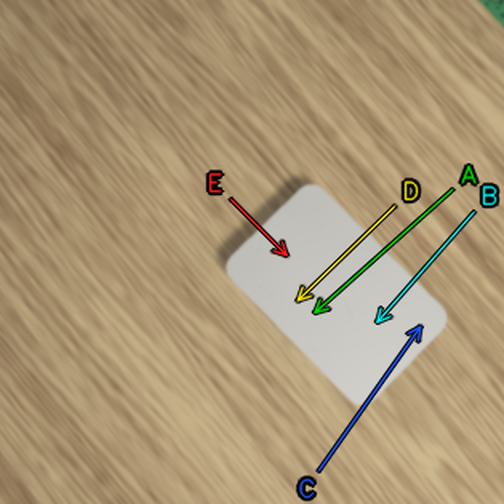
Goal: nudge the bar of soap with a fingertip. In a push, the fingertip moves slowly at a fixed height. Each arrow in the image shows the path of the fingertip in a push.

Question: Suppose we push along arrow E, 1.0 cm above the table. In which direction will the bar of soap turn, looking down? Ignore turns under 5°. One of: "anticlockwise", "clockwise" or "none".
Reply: none
